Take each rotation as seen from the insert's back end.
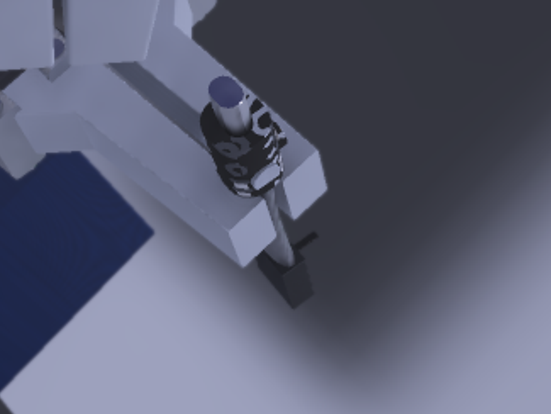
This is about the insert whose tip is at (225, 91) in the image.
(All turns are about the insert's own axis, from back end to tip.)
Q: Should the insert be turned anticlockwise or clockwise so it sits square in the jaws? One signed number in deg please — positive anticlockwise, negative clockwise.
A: -8.1
